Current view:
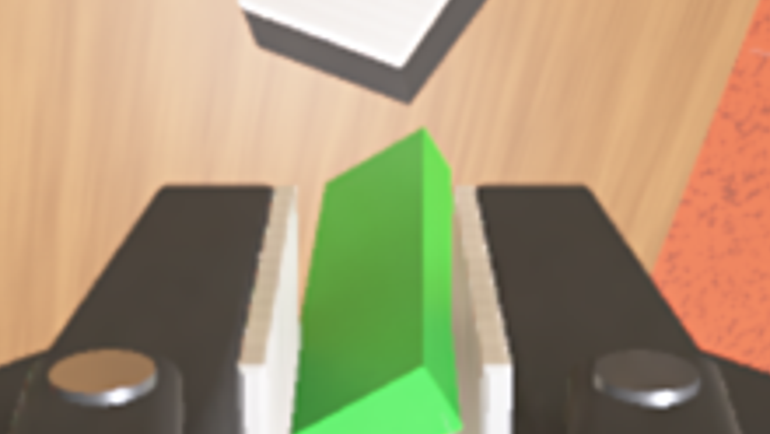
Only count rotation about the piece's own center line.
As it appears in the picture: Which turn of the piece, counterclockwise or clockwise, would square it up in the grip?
clockwise
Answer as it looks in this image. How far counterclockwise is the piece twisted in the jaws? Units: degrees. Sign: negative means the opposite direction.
+32
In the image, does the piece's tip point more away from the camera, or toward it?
away
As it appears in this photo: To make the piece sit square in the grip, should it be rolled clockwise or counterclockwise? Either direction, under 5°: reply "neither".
clockwise
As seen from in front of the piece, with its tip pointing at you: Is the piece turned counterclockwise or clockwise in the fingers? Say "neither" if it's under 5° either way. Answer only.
clockwise
